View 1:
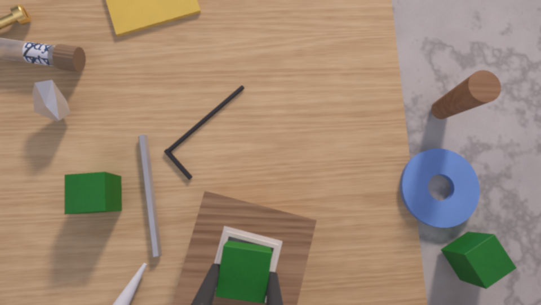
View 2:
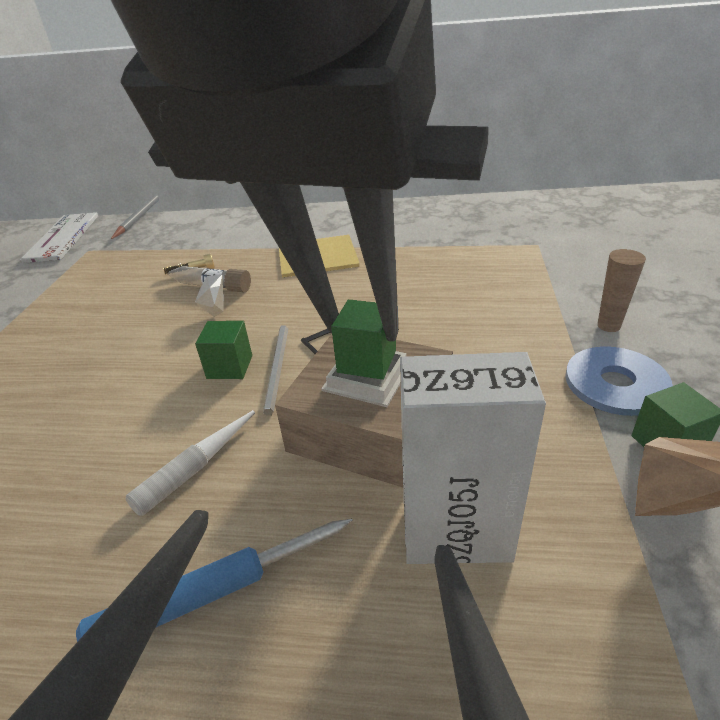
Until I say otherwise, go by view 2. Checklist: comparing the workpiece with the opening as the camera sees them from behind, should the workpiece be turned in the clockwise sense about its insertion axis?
Yes
